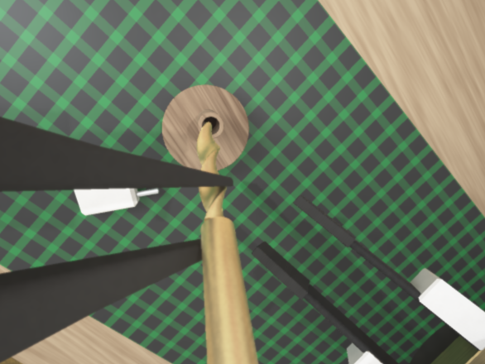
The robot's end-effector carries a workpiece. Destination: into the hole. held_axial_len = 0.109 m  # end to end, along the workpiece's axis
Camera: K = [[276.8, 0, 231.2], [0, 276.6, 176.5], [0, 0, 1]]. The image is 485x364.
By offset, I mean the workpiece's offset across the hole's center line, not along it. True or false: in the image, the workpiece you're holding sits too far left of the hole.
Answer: True
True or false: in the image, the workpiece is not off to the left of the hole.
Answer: False
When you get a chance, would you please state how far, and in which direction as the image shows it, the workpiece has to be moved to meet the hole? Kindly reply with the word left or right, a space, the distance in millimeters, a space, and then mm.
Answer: right 4 mm
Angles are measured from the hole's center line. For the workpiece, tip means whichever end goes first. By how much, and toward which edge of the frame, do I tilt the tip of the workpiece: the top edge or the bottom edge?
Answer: 22° toward the bottom edge
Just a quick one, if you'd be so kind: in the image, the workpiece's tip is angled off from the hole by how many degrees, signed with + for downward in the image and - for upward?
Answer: -22°
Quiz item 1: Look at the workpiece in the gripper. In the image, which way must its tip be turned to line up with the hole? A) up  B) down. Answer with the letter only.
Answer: B
